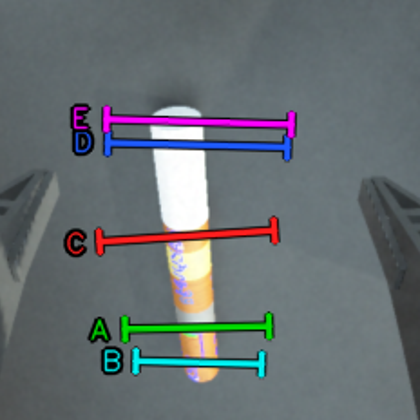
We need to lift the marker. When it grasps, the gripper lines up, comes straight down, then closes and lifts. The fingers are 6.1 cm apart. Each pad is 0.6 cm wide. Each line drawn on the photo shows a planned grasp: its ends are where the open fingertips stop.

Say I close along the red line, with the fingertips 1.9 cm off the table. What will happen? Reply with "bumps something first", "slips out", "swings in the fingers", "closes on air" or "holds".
closes on air
